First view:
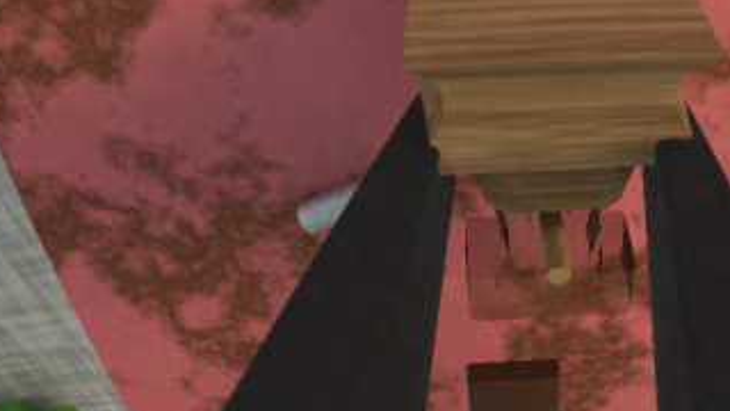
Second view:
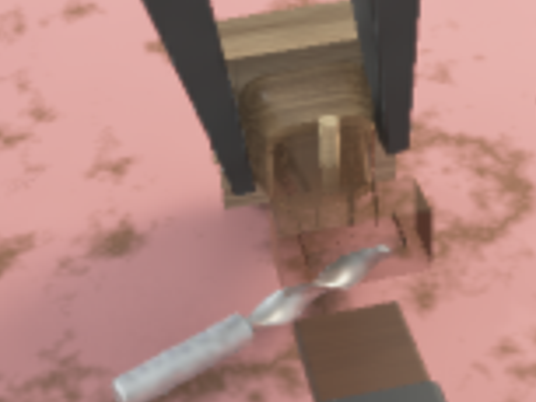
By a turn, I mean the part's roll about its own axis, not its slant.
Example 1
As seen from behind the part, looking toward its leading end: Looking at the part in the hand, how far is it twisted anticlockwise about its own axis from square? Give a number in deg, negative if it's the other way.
6
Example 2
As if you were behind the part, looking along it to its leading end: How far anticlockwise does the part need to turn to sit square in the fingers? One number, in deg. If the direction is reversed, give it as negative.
-6
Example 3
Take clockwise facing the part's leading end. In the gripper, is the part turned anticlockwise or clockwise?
Clockwise
